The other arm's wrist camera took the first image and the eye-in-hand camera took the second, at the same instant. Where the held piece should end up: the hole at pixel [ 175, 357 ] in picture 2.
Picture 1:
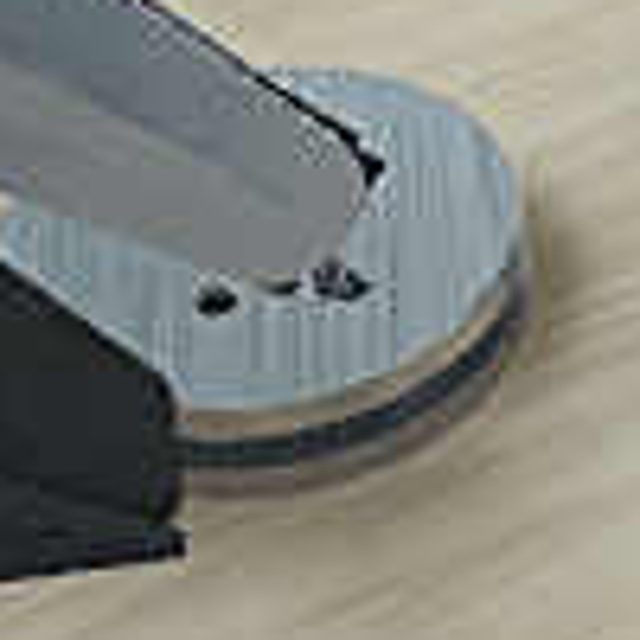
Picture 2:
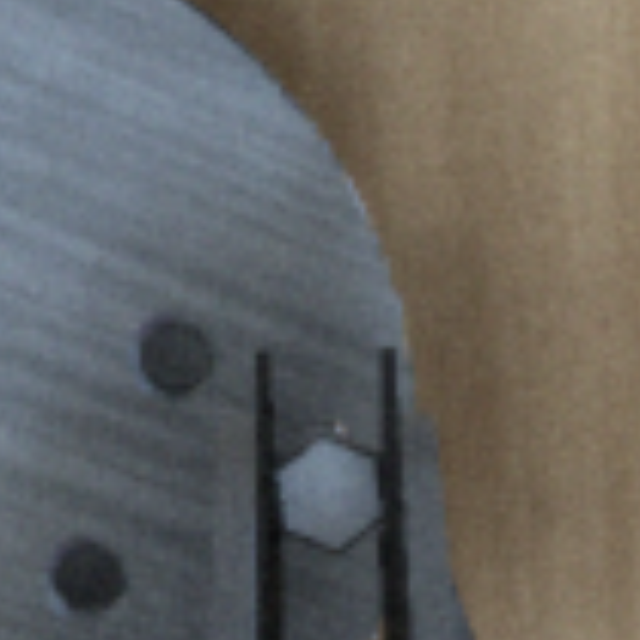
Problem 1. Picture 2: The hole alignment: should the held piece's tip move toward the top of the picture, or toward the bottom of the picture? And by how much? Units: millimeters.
5.4 mm up
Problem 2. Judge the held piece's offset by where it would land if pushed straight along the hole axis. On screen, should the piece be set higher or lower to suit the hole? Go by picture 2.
higher
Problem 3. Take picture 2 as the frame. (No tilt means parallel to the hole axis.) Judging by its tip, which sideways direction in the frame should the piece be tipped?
Left
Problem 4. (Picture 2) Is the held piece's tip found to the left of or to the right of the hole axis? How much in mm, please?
9.7 mm right
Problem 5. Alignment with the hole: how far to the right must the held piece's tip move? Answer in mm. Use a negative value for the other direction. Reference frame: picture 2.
-9.7
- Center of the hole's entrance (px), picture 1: x=348, y=285
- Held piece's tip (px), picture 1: x=332, y=291
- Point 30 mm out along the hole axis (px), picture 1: x=322, y=94
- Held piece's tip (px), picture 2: x=328, y=450
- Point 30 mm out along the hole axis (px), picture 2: x=176, y=402
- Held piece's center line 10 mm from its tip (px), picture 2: x=329, y=472
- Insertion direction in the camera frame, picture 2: [-0.14, -0.22, 0.96]
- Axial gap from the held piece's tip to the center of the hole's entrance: 8.7 mm
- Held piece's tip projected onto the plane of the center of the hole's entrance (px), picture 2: x=319, y=434
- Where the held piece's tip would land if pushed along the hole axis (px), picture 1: x=339, y=344
